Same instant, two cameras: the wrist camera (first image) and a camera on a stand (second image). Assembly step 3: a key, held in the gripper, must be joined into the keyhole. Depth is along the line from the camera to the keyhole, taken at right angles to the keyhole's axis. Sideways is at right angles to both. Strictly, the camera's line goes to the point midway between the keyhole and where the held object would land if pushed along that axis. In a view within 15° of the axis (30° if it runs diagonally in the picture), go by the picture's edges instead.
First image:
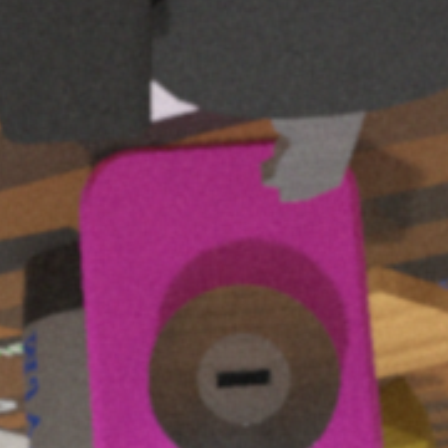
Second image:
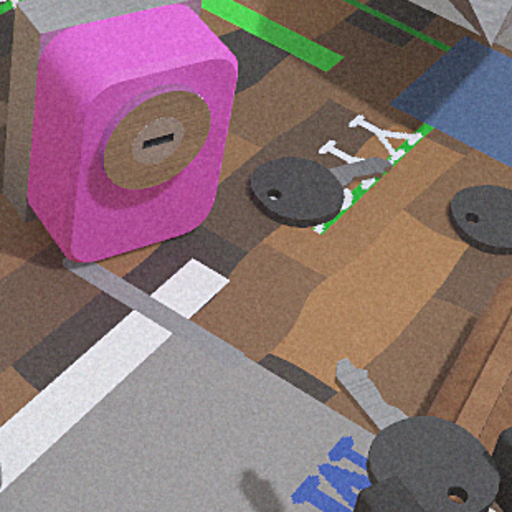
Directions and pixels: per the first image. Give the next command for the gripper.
It's lined up and straight, so guide it straight in.
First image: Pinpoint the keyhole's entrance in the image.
(244, 378)
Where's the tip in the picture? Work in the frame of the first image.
(292, 191)
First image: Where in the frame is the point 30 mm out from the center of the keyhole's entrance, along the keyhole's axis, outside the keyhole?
(258, 324)
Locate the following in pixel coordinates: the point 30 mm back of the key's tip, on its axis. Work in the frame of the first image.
(333, 15)
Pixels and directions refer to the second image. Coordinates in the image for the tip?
(341, 362)
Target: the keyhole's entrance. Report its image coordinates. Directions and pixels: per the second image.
(158, 140)
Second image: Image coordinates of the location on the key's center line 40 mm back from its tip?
(465, 510)
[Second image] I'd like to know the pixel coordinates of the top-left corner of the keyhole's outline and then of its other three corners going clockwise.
(143, 140), (174, 132), (172, 140), (142, 149)
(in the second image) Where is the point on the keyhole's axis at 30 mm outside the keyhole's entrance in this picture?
(225, 223)
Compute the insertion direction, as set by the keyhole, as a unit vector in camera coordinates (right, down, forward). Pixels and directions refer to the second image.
[-0.52, -0.59, 0.62]
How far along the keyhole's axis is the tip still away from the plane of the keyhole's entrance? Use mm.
74.5 mm
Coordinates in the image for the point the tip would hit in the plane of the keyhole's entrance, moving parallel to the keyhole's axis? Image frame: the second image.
(158, 140)
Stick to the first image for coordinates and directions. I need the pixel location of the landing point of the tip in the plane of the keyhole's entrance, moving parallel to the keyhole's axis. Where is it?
(242, 379)
